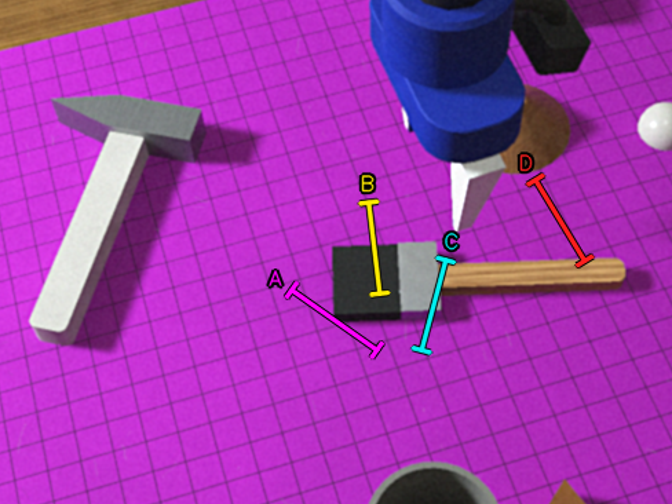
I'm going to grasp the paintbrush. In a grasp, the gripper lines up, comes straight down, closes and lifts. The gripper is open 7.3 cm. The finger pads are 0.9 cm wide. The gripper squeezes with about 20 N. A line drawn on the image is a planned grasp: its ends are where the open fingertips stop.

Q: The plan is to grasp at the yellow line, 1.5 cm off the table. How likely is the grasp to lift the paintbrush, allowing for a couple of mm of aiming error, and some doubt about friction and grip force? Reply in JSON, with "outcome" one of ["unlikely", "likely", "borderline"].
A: {"outcome": "unlikely"}
